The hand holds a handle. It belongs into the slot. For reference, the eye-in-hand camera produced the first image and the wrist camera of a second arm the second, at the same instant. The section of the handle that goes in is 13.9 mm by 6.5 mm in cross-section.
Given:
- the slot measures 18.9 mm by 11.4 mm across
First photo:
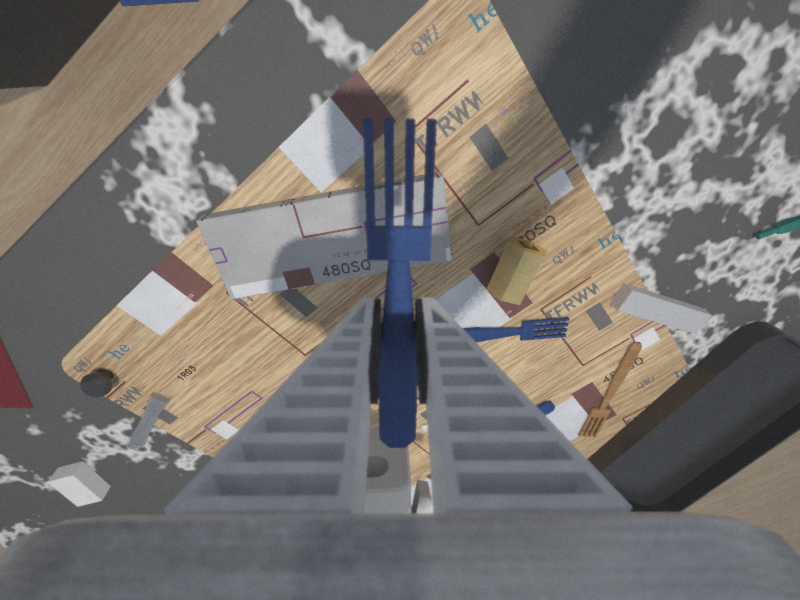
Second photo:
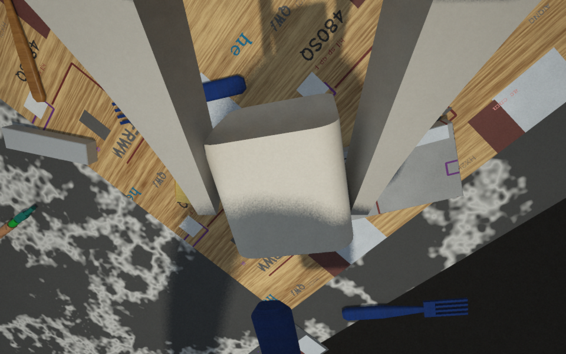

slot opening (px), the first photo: (366, 466)
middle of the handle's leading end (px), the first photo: (397, 444)
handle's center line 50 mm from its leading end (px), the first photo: (398, 334)
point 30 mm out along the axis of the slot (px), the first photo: (362, 412)
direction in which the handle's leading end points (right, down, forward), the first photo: [-0.01, 0.89, 0.46]
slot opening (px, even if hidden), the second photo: (298, 230)
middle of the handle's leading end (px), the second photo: (269, 305)
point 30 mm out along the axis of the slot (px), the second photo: (313, 296)
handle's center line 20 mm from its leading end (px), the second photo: (279, 345)
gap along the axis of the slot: 22 mm
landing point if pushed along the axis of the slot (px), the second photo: (253, 254)
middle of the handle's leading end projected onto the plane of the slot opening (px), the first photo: (398, 483)
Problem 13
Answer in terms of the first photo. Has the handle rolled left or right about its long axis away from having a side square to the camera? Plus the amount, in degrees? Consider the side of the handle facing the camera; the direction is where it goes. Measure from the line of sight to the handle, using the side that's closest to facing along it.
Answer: 0°
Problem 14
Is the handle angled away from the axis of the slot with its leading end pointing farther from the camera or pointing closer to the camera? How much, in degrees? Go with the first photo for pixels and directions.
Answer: farther, 2°
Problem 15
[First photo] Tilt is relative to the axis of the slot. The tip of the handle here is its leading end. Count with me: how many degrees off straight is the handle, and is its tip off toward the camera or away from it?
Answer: 2 degrees, away from the camera.
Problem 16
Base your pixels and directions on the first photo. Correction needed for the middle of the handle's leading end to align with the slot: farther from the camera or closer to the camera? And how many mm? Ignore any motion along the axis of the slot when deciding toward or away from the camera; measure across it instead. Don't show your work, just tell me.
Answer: farther, 10 mm
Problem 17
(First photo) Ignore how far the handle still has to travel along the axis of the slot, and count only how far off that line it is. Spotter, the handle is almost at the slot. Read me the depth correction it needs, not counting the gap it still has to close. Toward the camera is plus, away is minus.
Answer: -10 mm
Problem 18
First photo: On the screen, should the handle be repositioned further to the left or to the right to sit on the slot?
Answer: It should be repositioned further to the left.
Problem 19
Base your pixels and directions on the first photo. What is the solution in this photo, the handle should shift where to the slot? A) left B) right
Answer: A
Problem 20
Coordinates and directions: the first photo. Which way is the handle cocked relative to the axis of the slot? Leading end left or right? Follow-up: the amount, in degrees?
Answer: left, 1°
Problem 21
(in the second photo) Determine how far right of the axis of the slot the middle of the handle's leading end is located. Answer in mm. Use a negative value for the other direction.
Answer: -15
